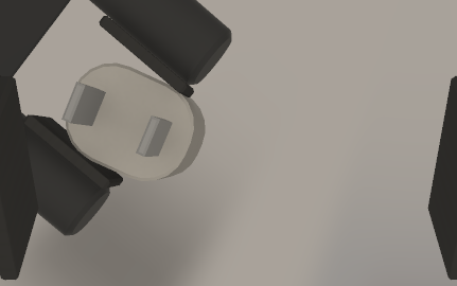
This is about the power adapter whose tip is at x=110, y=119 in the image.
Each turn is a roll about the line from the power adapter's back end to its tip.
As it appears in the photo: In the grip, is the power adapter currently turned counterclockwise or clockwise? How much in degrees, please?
16° counterclockwise

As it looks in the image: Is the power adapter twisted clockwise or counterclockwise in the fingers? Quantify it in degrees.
16° counterclockwise
